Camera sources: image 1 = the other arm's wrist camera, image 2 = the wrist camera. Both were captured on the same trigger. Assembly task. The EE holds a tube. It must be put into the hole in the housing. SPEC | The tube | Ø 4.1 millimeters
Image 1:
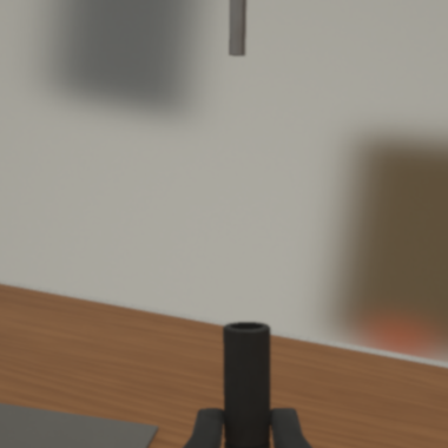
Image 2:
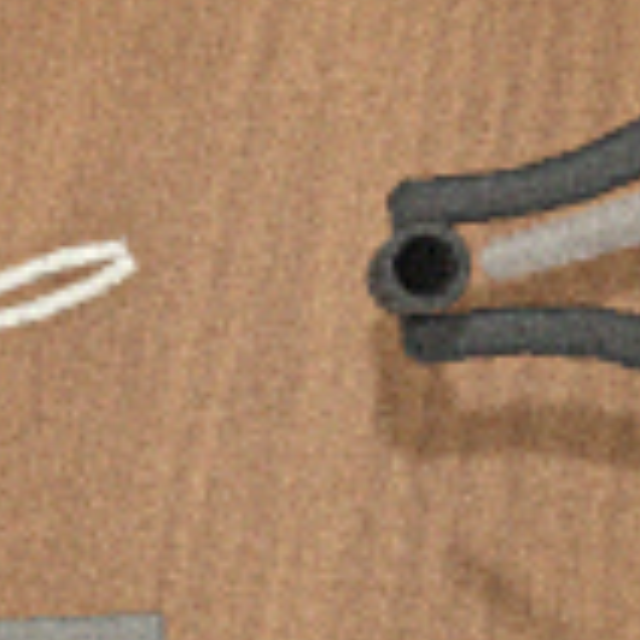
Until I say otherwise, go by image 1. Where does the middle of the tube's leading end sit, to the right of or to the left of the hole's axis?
Left

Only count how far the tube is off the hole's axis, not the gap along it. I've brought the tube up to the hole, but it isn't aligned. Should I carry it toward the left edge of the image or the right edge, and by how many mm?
The right edge, 2.0 mm

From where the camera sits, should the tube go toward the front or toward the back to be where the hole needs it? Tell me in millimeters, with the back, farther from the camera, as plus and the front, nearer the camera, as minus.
+3.0 mm

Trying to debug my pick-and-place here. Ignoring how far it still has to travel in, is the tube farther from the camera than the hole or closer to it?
Closer

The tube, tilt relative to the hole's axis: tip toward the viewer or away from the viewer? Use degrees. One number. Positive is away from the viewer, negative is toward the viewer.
12
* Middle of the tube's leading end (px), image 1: (237, 55)
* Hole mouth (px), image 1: (246, 326)
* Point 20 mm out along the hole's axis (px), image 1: (246, 251)
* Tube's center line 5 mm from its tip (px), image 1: (237, 32)
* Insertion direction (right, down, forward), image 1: [0.01, 0.99, 0.13]
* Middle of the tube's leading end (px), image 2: (499, 259)
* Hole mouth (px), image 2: (425, 266)
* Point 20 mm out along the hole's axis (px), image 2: (435, 260)
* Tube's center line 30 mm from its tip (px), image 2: (600, 229)
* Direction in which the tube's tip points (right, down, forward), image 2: [-0.27, 0.10, 0.96]
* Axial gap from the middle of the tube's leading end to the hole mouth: 68.1 mm
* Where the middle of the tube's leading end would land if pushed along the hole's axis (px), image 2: (449, 278)
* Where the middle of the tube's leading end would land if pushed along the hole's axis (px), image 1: (239, 328)
